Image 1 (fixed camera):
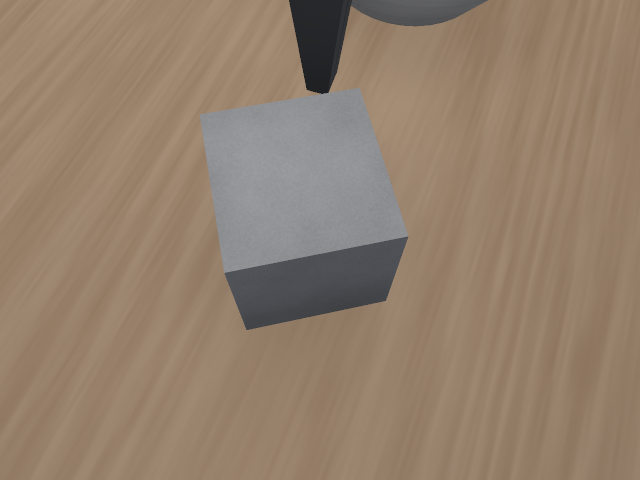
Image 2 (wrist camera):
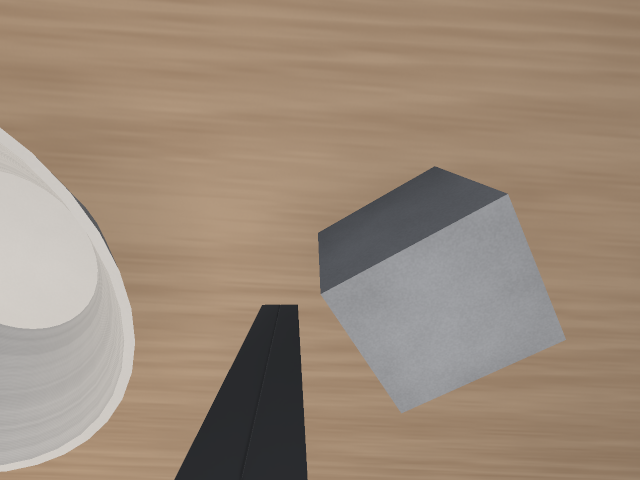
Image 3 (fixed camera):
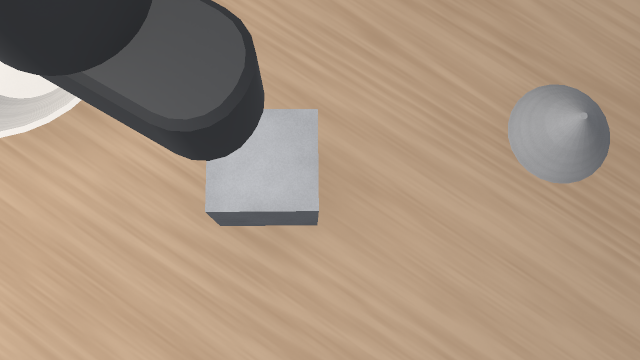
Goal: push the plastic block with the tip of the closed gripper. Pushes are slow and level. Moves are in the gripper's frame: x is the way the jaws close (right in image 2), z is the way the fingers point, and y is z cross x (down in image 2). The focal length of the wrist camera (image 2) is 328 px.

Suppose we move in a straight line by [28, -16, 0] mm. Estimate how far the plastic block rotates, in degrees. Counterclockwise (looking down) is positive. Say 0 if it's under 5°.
-20

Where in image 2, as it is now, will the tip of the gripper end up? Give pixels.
[361, 270]

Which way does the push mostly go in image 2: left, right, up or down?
right

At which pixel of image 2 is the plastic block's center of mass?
[419, 276]

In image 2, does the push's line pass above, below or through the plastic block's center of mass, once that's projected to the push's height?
Above it

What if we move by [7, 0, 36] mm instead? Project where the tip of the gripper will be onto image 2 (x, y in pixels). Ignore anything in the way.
[304, 268]

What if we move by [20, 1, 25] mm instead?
[332, 282]

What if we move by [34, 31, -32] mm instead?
[389, 457]

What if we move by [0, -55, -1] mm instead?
[272, 154]
